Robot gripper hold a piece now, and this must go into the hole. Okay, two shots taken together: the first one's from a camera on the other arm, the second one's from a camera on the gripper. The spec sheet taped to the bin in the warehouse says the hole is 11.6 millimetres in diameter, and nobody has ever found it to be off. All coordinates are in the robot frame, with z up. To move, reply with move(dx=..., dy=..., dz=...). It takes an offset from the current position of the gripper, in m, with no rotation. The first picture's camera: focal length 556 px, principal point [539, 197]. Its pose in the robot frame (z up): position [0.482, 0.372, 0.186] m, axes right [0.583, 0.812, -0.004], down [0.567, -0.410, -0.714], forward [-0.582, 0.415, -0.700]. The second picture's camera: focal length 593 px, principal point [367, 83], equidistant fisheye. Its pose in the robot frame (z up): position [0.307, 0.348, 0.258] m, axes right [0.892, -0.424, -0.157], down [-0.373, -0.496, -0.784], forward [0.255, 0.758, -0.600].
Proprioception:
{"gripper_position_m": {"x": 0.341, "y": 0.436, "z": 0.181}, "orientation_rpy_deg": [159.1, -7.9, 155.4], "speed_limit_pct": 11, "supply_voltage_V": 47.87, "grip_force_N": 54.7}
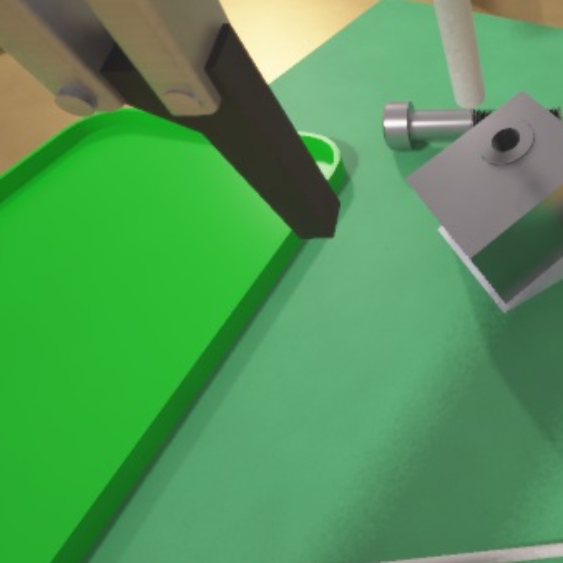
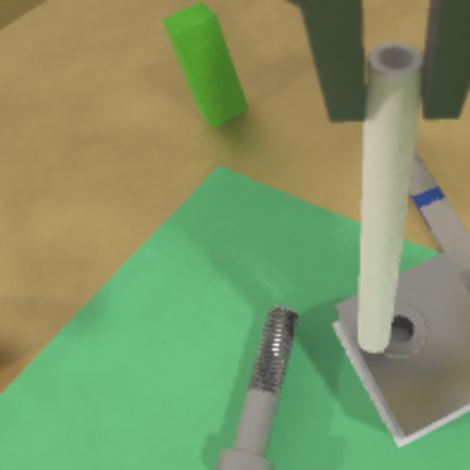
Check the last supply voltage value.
47.87 V
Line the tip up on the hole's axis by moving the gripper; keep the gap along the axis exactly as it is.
move(dx=0.012, dy=0.002, dz=0.001)
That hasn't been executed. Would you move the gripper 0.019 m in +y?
move(dx=0.000, dy=0.019, dz=0.000)
